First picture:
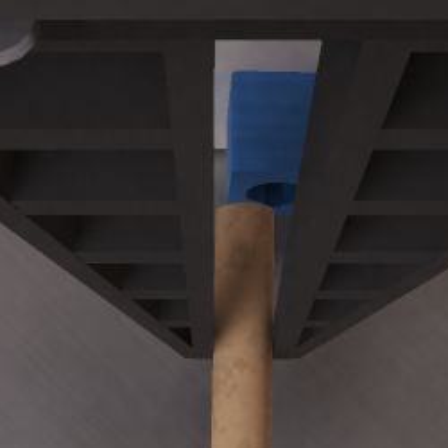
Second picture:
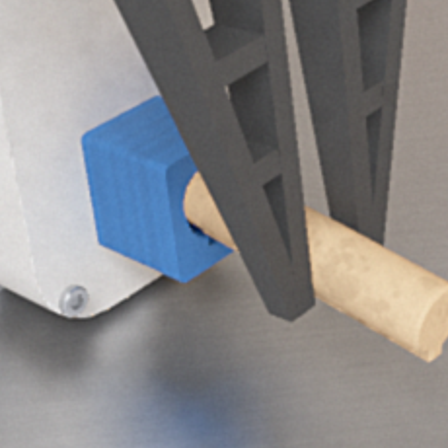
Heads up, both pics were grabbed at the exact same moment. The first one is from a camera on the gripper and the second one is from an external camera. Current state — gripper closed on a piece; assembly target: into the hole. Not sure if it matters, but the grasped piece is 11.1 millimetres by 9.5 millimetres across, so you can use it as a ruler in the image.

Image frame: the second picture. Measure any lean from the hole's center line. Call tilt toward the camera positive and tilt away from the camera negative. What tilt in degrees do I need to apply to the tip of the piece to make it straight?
-4°

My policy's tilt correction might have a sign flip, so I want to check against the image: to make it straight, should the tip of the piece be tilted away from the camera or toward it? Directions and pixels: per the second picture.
The tip should be tilted away from the camera.

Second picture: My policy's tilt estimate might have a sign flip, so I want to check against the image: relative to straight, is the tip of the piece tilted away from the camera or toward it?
The tip is tilted toward the camera.

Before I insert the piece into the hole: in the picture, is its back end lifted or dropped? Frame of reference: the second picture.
Dropped

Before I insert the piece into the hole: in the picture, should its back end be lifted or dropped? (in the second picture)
Lifted

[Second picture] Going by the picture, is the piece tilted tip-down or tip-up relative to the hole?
tip-up

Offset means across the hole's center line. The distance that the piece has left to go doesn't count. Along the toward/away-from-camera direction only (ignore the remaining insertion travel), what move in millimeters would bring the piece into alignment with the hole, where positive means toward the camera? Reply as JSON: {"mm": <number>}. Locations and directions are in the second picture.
{"mm": -8.7}

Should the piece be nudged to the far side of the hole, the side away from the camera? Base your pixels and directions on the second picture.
Yes

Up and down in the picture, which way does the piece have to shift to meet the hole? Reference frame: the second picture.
Down

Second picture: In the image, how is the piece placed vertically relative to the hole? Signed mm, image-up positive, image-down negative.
+1.3 mm
